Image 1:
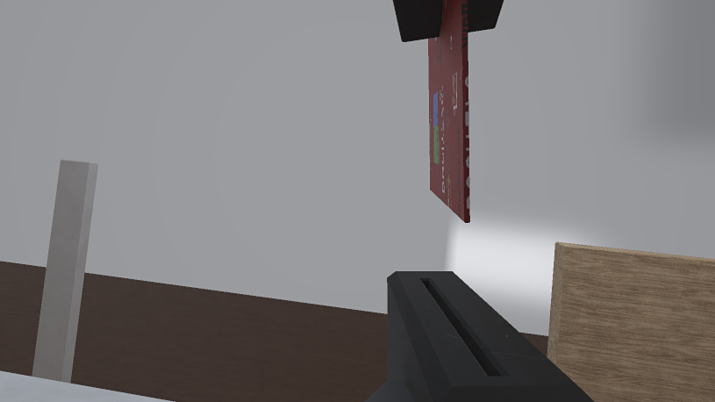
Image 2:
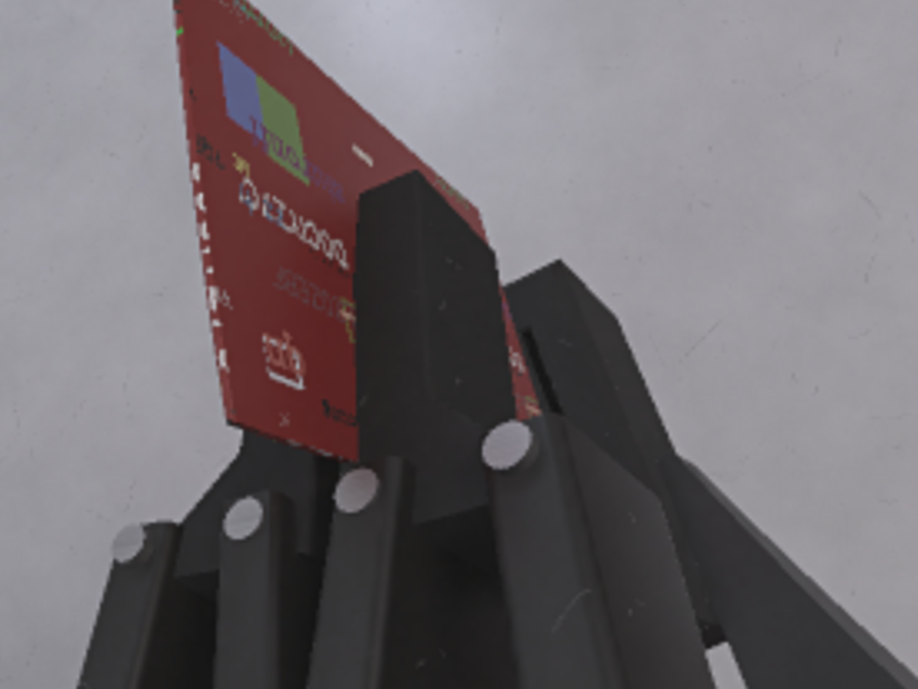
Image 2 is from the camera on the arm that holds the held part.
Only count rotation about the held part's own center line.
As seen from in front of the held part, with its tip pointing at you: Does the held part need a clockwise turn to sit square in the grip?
No
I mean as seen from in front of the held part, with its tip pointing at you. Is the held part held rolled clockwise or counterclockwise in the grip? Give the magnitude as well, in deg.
3 degrees clockwise
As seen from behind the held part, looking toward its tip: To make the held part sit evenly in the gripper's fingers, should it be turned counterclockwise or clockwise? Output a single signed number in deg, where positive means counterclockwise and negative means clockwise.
-3
